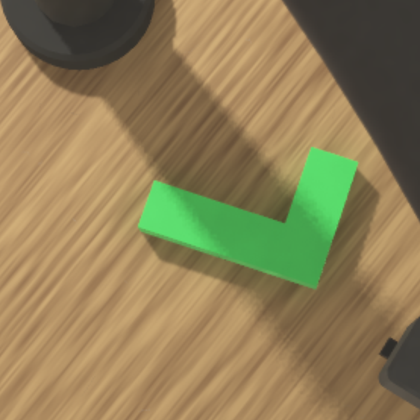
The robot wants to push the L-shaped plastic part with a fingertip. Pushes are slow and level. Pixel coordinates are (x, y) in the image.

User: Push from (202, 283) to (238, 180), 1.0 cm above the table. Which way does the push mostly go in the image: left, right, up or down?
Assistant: up

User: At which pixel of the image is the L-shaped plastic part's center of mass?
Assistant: (261, 223)

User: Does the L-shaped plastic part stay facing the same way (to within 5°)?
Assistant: No
